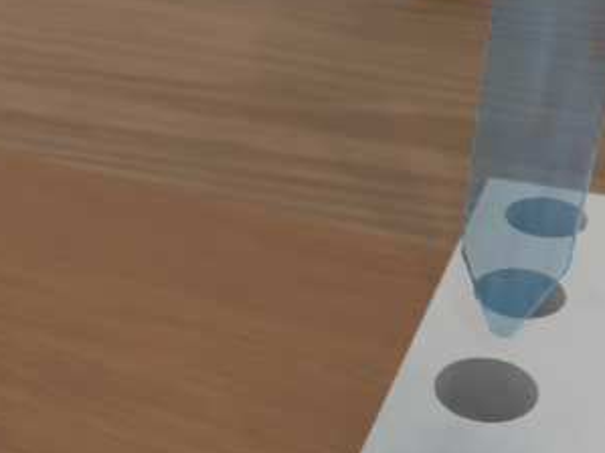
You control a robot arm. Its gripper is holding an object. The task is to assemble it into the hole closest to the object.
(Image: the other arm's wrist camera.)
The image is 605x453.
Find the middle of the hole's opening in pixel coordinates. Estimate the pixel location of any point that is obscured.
(486, 388)
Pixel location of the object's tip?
(502, 329)
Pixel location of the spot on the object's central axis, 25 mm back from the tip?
(521, 222)
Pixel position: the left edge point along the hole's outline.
(434, 382)
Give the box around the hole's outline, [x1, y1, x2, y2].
[434, 357, 538, 422]
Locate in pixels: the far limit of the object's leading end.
(503, 321)
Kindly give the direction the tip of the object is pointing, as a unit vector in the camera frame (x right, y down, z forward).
[-0.04, 0.70, 0.71]
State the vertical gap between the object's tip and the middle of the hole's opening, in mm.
14.7 mm
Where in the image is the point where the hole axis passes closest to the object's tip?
(493, 330)
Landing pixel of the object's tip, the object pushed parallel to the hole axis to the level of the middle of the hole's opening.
(494, 387)
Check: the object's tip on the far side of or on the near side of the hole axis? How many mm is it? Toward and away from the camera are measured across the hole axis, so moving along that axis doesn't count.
far side, 0.7 mm
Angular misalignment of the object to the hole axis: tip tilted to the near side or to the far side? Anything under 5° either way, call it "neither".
neither
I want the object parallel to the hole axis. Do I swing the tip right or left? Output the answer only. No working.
right
